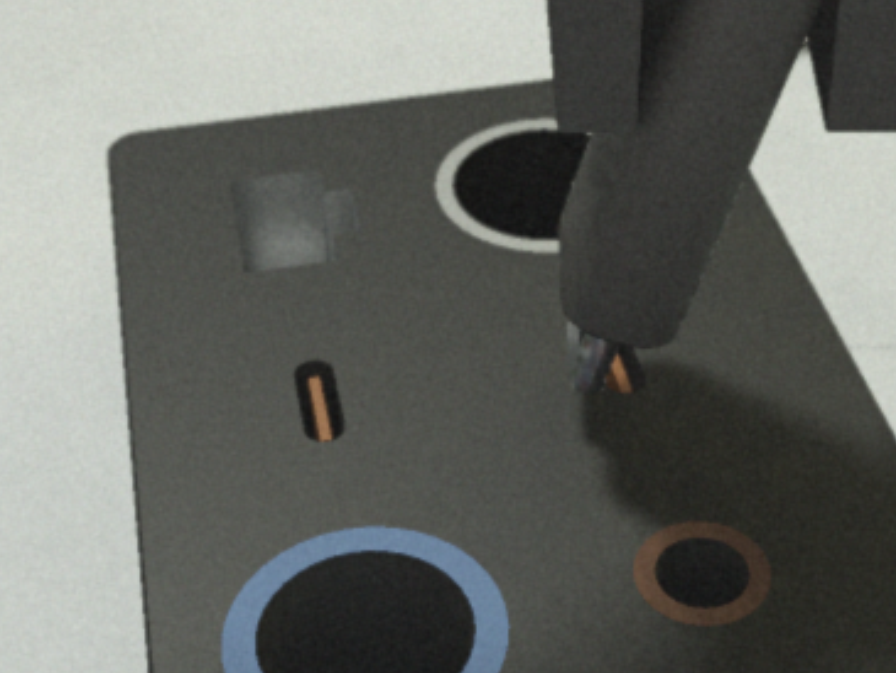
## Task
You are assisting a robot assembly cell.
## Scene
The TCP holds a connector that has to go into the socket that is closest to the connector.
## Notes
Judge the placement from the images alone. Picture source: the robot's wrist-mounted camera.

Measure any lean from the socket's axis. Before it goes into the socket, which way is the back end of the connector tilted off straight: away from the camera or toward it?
The back end is tilted 4° away from the camera.
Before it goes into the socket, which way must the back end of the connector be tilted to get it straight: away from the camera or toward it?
The back end must be tilted 4° toward the camera.
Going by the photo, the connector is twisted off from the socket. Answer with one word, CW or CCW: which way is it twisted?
CW
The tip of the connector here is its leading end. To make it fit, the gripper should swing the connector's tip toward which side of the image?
Right
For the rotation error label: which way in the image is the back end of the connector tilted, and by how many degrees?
Right, 17°
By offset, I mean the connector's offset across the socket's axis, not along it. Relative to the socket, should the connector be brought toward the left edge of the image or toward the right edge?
It should be brought toward the right edge.
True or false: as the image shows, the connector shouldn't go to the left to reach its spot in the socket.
True
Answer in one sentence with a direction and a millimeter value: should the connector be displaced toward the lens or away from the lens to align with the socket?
It should be displaced 4.0 mm away from the lens.
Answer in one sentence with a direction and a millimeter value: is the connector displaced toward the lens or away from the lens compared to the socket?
It is displaced 4.0 mm toward the lens.
